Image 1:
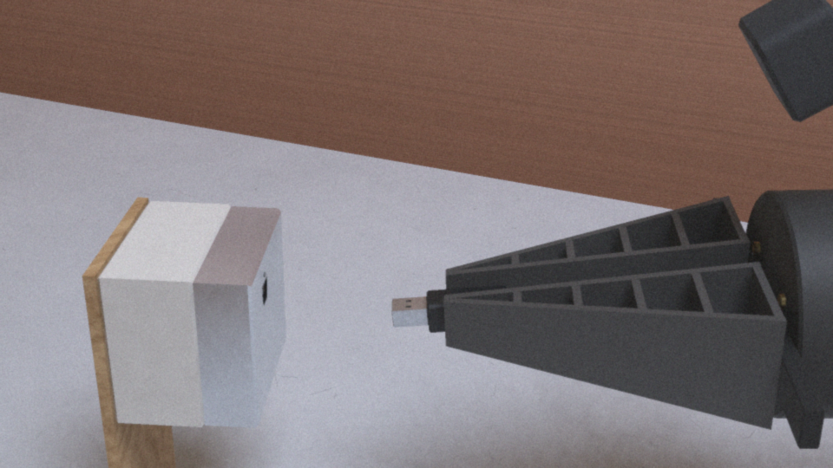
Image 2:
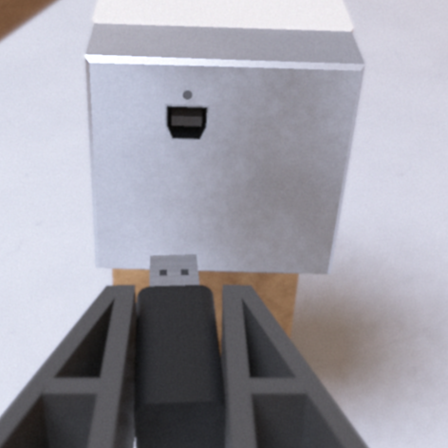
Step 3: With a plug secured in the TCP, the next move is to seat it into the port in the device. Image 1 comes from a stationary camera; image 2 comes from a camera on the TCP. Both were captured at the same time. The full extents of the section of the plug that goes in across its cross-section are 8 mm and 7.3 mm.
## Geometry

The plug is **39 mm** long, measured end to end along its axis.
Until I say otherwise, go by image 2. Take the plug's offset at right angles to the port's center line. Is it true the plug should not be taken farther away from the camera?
Yes
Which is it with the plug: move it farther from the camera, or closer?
Move it closer to the camera, 5 mm.
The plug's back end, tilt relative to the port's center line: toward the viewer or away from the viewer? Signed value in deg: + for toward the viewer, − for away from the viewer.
+6
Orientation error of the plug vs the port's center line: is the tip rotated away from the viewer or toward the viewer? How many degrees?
away, 6 degrees
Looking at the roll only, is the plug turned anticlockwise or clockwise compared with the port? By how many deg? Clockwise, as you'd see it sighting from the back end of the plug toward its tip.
anticlockwise, 2 degrees
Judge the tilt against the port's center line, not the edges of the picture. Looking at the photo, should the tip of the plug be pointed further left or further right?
It should be pointed further right.
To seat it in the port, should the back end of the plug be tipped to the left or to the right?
left
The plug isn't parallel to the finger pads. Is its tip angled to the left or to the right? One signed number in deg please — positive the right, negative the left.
-3
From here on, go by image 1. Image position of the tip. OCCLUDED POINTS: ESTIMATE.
(392, 314)
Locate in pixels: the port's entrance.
(264, 291)
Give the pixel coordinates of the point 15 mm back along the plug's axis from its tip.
(436, 311)
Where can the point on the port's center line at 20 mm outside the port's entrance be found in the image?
(323, 294)
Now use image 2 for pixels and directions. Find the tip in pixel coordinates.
(173, 272)
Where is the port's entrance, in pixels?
(186, 122)
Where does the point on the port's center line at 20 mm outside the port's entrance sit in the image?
(185, 172)
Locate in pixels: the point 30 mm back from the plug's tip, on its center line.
(178, 389)
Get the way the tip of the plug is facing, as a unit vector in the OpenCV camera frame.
[-0.05, -0.48, 0.88]
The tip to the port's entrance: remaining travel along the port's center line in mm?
44 mm
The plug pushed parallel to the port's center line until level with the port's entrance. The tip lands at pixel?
(178, 144)
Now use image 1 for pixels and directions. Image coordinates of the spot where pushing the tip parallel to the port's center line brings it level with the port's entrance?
(264, 307)
